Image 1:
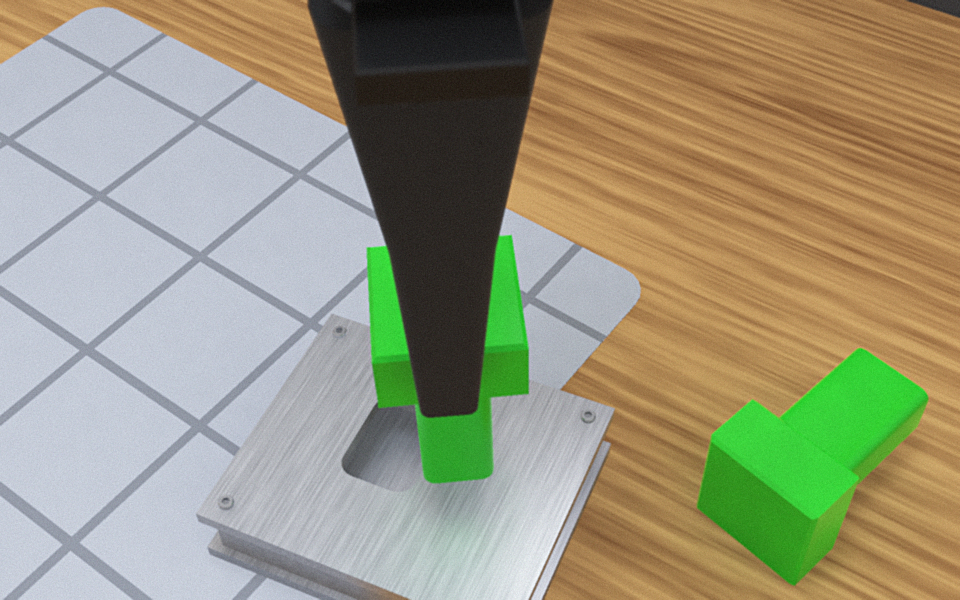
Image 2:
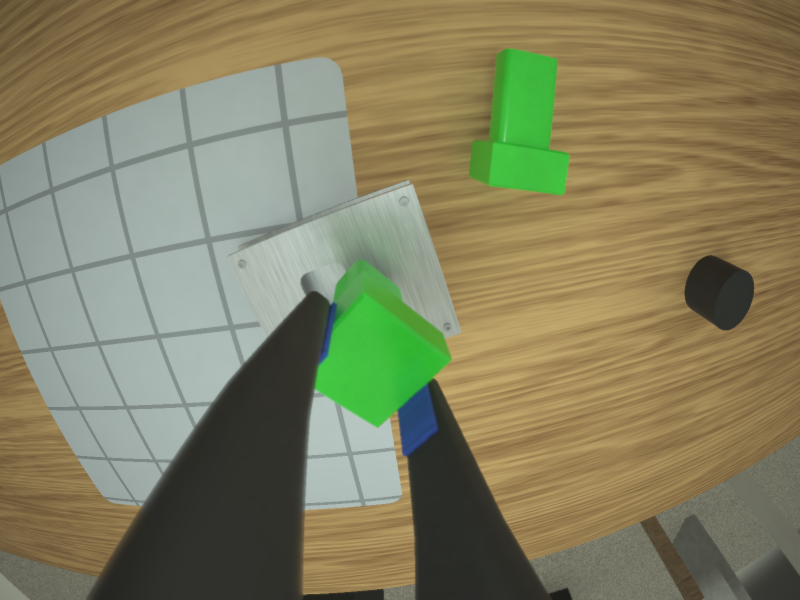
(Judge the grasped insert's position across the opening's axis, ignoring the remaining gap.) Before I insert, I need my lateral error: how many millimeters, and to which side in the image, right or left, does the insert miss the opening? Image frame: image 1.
16 mm, right
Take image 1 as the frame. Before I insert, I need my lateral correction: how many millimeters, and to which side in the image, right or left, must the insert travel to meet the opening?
16 mm, left
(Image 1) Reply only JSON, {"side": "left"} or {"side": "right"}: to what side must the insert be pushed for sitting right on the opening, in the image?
{"side": "left"}
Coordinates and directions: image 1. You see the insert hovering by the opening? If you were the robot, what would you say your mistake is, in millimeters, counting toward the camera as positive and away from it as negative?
+8 mm
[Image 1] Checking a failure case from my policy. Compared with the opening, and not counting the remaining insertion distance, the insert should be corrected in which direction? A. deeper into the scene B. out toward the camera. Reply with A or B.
A
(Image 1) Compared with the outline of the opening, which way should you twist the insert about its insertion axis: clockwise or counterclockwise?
Twist it clockwise.
